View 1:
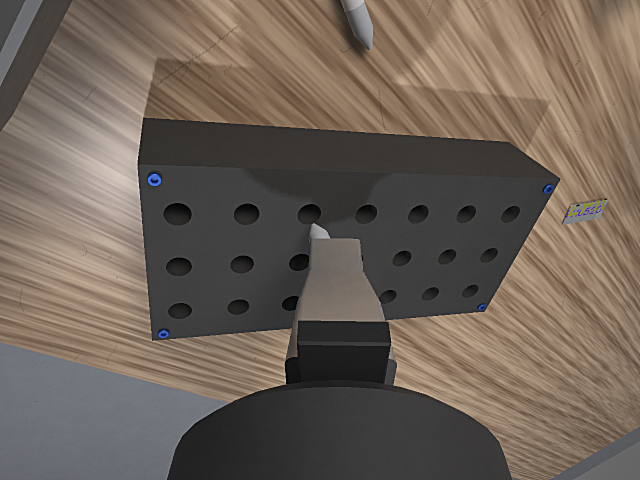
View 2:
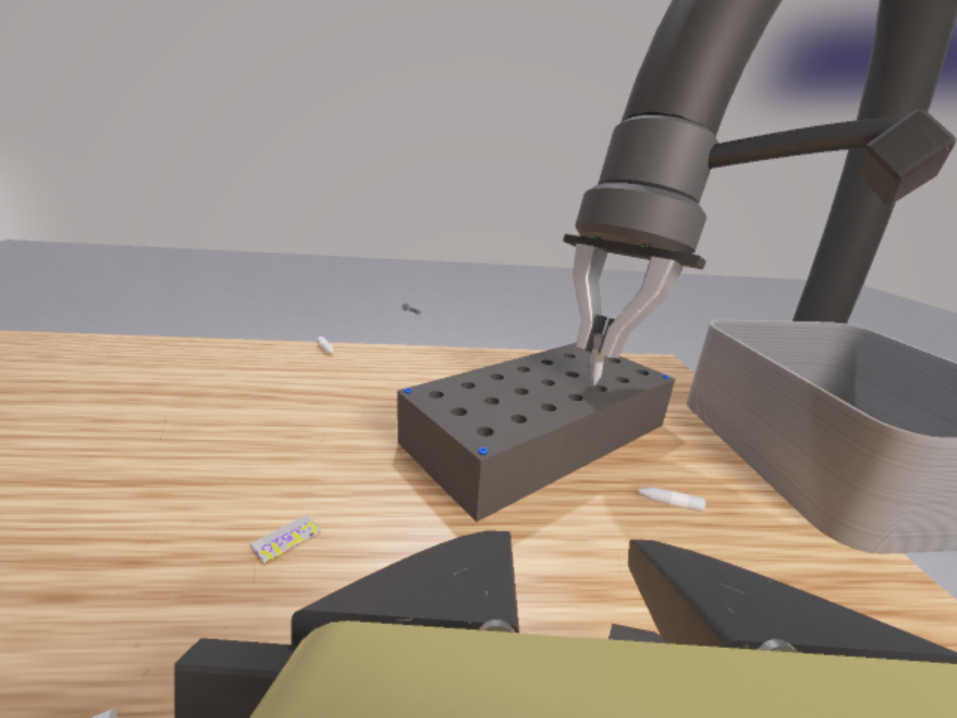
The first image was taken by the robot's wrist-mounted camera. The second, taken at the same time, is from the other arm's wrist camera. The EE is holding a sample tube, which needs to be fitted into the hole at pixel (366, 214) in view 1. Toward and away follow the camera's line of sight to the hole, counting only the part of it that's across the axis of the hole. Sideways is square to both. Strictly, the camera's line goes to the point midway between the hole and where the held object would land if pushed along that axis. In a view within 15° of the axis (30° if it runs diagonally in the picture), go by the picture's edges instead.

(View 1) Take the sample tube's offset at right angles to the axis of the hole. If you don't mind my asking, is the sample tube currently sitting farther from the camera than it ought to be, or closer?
closer
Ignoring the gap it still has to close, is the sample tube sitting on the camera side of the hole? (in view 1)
Yes
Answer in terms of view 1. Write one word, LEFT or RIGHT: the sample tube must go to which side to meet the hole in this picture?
RIGHT
